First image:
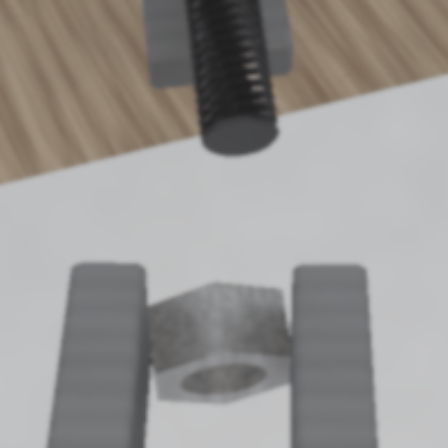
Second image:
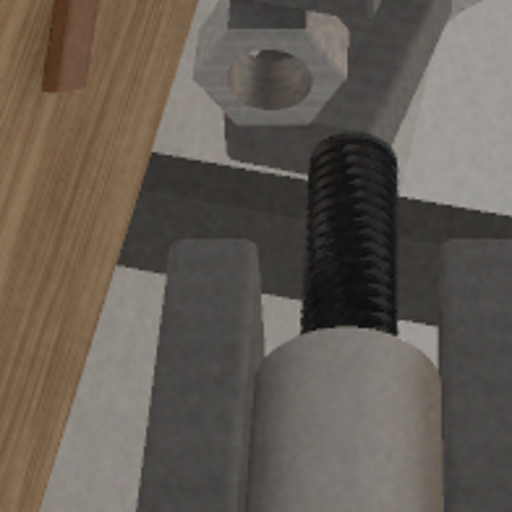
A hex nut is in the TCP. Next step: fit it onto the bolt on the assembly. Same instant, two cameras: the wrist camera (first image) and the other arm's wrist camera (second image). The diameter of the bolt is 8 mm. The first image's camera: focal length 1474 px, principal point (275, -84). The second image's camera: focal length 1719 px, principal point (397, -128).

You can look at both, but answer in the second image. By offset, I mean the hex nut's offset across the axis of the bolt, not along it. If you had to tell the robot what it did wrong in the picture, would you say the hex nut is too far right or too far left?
I'd say it's too far left.
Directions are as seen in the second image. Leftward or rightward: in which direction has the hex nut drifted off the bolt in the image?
Leftward
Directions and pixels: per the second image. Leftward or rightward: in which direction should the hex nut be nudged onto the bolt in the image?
Rightward
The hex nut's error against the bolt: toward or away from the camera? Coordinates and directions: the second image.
Away
